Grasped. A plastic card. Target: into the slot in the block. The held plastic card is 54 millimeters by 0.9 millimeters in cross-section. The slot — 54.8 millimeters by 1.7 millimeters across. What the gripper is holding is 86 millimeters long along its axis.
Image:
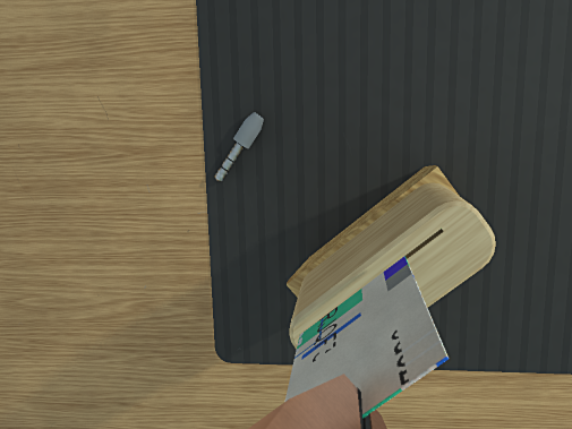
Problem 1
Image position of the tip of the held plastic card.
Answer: [351, 296]
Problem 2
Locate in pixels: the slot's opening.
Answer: [388, 270]
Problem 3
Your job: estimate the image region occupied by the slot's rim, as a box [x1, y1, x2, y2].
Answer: [337, 229, 442, 309]
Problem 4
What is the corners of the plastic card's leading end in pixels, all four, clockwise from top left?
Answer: [302, 332], [401, 257], [403, 259], [303, 334]
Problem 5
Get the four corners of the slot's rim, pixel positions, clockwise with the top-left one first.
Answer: [337, 306], [440, 229], [442, 232], [339, 309]
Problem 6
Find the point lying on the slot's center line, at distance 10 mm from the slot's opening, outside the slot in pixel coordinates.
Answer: [390, 277]
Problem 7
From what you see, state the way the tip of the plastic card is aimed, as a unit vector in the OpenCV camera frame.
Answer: [0.00, -0.29, 0.96]
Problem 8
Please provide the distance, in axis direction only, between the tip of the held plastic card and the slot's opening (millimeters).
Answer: 8.9 mm
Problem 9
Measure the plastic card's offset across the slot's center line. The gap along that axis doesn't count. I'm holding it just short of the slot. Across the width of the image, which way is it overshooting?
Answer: To the left.
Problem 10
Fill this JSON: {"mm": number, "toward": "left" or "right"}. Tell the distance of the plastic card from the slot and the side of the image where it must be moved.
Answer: {"mm": 16.6, "toward": "right"}
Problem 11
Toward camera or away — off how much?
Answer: 6.2 mm away from the camera.
